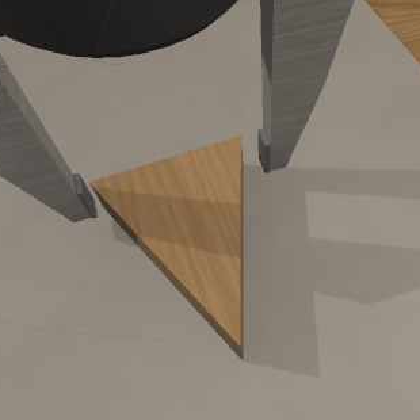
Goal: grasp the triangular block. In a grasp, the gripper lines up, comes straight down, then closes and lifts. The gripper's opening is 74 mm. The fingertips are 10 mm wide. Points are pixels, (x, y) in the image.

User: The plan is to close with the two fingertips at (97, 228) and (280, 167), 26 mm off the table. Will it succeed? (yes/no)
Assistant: no
